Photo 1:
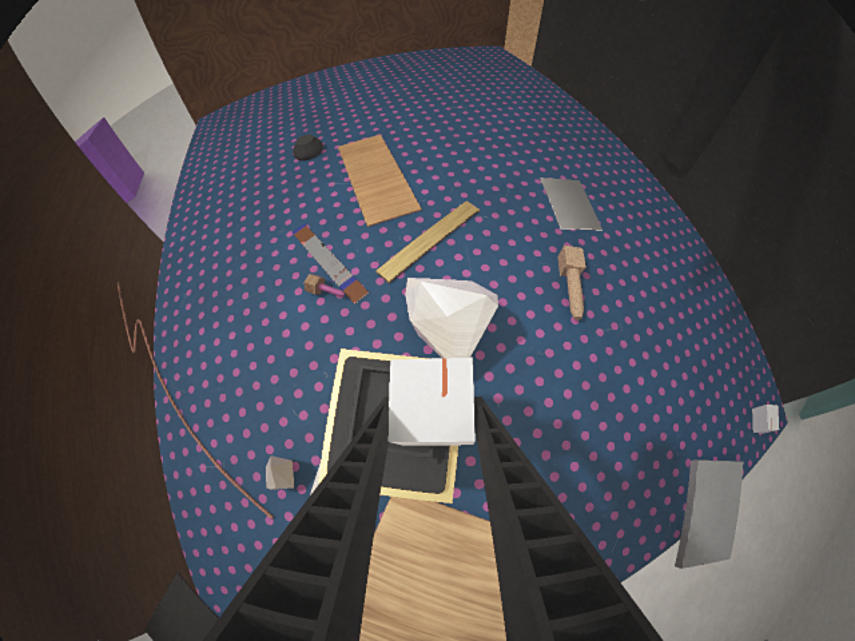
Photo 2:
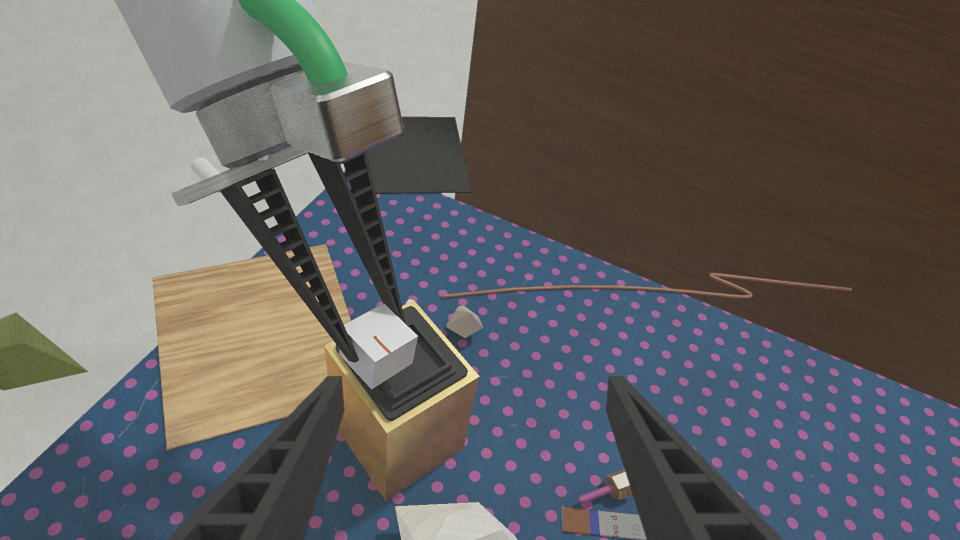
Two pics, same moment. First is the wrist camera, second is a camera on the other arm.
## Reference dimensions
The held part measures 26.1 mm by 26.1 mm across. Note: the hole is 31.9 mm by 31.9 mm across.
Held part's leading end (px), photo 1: (437, 410)
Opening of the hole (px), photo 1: (394, 409)
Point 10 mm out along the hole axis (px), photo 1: (391, 406)
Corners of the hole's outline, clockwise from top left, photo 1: (362, 368), (436, 377), (428, 453), (351, 442)
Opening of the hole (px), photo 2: (404, 357)
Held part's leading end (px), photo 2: (376, 359)
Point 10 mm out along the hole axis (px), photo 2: (405, 346)
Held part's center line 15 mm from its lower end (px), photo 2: (378, 340)
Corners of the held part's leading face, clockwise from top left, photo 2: (339, 354), (380, 331), (412, 363), (371, 389)
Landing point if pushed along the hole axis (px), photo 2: (376, 372)
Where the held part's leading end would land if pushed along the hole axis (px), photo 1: (436, 414)
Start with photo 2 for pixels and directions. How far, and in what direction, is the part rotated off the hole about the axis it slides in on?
6 degrees counterclockwise
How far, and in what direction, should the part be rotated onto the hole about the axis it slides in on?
6 degrees clockwise
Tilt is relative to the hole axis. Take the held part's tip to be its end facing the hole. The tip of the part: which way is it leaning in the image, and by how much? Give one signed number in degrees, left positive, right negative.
5°
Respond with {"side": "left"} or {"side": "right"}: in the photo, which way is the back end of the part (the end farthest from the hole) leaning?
{"side": "right"}
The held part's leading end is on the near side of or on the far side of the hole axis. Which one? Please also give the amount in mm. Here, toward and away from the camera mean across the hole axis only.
9.8 mm to the near side
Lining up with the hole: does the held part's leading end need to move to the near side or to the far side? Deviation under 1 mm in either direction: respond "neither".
Far side
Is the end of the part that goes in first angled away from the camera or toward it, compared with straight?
toward
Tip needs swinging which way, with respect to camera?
Away from the camera.
